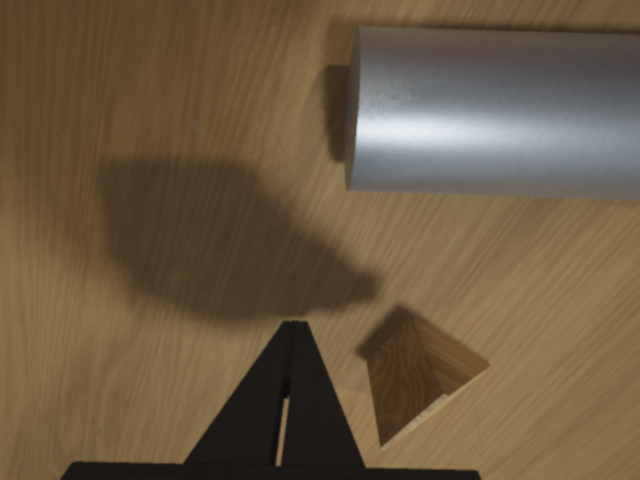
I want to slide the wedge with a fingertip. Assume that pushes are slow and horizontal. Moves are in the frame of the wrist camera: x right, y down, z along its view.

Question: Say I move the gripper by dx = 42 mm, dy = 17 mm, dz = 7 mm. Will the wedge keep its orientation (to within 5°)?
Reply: Yes.
